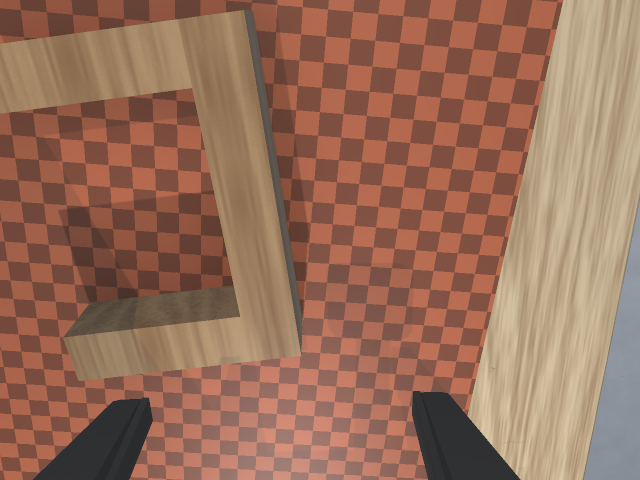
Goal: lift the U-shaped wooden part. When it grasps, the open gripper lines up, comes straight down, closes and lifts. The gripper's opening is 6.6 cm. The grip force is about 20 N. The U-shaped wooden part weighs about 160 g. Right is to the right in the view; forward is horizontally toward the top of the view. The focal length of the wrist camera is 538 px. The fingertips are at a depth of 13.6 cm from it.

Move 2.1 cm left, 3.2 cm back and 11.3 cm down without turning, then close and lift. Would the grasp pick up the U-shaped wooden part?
Yes.

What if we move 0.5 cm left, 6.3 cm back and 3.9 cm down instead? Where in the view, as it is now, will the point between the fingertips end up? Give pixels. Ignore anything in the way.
[278, 472]

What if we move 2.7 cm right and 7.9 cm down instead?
[362, 270]

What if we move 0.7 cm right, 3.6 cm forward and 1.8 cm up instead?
[309, 318]

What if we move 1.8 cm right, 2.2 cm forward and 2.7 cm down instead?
[349, 280]

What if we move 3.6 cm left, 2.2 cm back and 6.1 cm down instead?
[194, 346]
